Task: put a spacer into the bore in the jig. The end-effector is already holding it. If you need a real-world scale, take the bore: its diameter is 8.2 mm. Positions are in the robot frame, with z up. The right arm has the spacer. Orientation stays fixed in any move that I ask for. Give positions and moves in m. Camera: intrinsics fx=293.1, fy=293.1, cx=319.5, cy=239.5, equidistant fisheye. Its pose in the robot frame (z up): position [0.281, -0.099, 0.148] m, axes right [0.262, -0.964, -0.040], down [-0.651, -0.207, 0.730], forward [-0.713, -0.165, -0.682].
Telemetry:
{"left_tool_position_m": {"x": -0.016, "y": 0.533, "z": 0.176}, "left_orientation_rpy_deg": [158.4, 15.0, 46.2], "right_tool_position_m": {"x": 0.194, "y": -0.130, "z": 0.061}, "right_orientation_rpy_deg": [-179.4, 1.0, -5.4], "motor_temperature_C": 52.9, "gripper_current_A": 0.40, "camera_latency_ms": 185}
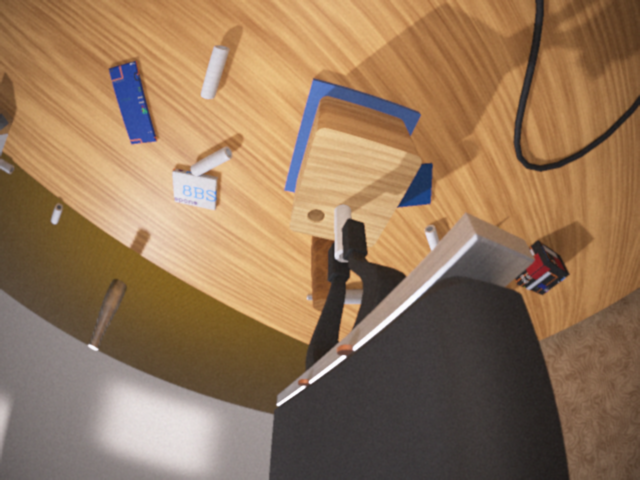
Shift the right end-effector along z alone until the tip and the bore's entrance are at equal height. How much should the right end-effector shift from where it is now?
{"x": 0.000, "y": 0.000, "z": -0.001}
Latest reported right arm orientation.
[-179.4, 1.0, -5.4]
